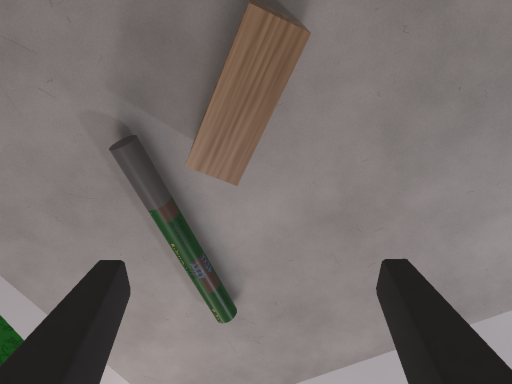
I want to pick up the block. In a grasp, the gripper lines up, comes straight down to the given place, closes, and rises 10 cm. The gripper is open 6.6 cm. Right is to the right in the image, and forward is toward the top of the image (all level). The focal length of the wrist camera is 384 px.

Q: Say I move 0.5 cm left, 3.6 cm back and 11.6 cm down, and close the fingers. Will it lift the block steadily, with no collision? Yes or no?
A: No

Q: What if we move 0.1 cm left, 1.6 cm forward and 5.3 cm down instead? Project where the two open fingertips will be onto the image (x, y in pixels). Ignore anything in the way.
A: (159, 140) and (342, 140)

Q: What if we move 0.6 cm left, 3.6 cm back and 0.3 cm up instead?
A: (125, 371) and (342, 370)

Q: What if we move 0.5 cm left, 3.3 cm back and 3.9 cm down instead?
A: (156, 270) and (324, 270)

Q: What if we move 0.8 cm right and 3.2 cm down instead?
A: (179, 210) and (376, 209)
